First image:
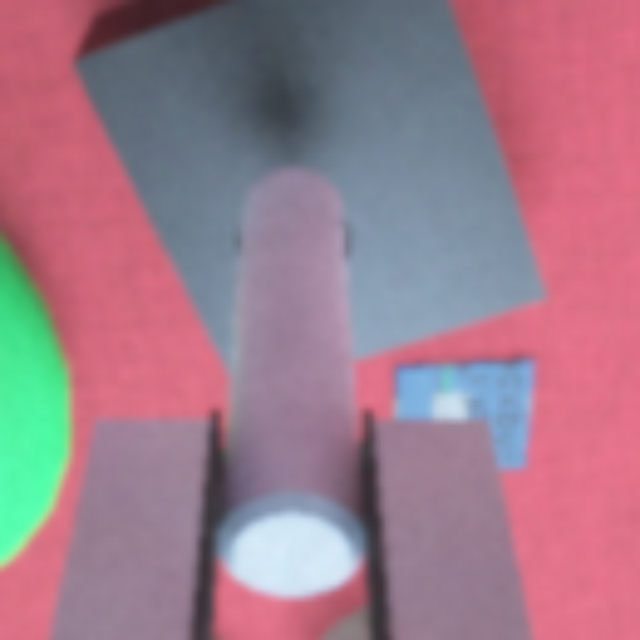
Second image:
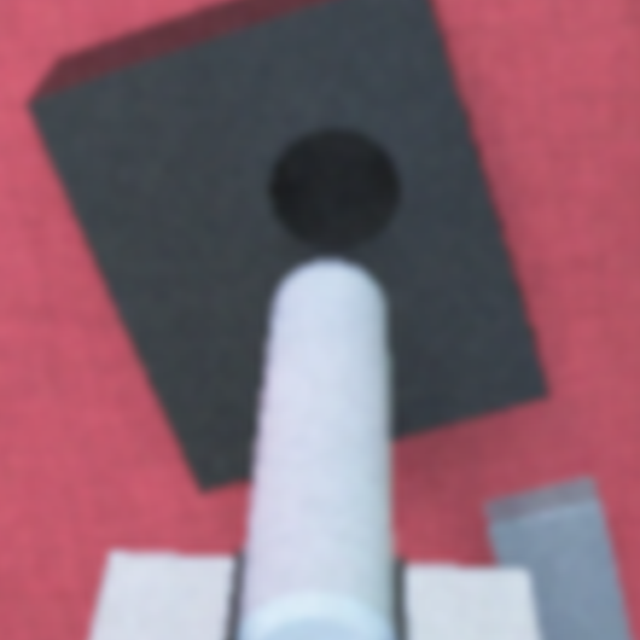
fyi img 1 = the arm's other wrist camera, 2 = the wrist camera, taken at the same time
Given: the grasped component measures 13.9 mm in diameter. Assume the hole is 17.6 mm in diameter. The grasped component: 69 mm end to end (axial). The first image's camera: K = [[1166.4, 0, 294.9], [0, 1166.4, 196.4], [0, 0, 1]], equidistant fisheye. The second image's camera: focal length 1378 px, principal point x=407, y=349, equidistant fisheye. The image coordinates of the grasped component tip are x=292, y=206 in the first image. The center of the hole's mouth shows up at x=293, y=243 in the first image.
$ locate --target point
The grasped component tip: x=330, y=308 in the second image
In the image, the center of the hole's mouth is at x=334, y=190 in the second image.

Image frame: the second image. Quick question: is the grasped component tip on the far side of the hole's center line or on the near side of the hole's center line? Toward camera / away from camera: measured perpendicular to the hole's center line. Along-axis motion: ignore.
Far side
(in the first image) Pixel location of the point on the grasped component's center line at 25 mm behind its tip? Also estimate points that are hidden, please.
x=292, y=303
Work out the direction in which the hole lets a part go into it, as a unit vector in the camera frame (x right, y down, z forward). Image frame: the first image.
[0.00, -0.47, 0.88]
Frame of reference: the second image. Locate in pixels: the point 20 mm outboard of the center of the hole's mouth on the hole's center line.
x=331, y=252
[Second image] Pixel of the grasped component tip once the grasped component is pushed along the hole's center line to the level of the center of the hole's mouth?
x=331, y=273
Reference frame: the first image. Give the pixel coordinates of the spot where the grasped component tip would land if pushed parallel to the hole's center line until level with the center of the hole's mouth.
x=293, y=173
